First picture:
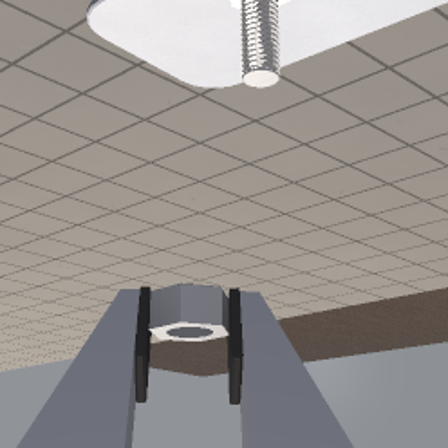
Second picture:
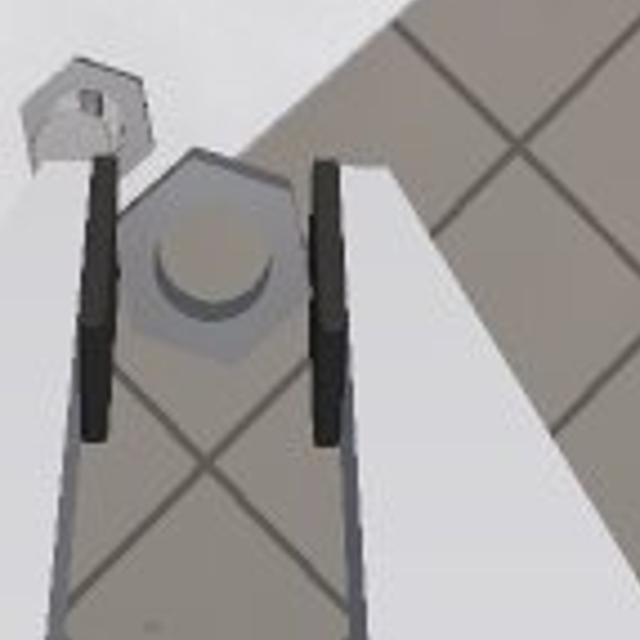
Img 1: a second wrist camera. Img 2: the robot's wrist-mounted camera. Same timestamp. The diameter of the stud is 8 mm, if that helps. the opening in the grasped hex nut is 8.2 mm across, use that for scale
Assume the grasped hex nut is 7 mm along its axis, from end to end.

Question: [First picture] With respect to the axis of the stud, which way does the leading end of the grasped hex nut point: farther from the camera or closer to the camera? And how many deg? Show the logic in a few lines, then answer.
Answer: If it were straight, the grasped hex nut would be seen about 76° from end-on
It's seen about 74° from end-on
Its back end leans 76 - 74 = 2° closer to the camera, so its leading end points farther from the camera
Final answer: 2° farther

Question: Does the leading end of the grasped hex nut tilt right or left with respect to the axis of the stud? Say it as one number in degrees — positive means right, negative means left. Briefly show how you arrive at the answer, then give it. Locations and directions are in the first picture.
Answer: Leading end at [189, 294]
10 mm back along its center line: [189, 351]
If it were straight, that would be at [188, 351]
The difference has a component of 1.3 px right
At about 5.8 px/mm, that's 1.3 / 5.8 = 0.2 mm
Its back end leans asin(0.2 / 10) = 1° that way, so its leading end points left
Final answer: -1

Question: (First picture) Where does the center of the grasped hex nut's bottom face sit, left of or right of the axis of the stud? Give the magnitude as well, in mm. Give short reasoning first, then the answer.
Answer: Leading end at [189, 294], stud at [260, 78]
Gap along the axis ≈ 44.7 mm
Pushed straight on, it lands at [193, 73]
Its miss has a component of 67.3 px left
Scale that way ≈ 4.97 px/mm
Offset = 67.3 / 4.97 = 13.5 mm
Final answer: 13.5 mm left

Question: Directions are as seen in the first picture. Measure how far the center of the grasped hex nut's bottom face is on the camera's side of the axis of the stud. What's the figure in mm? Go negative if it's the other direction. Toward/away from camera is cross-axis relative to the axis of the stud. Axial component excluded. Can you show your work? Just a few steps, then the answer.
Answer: Leading end at [189, 294], stud at [260, 78]
Gap along the axis ≈ 44.7 mm
Pushed straight on, it lands at [193, 73]
Its miss has a component of 5.8 px closer to the camera
Scale that way ≈ 2.39 px/mm
Offset = 5.8 / 2.39 = 2.4 mm
Final answer: 2.4
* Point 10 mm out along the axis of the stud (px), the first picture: [261, 123]
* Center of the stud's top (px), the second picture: [72, 150]
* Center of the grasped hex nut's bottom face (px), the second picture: [214, 245]
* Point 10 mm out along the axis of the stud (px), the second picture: [64, 162]
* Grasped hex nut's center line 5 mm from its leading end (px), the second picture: [212, 257]
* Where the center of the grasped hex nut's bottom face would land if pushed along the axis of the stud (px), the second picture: [215, 172]

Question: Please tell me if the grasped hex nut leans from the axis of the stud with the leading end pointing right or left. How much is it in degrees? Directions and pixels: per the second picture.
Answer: 1° right
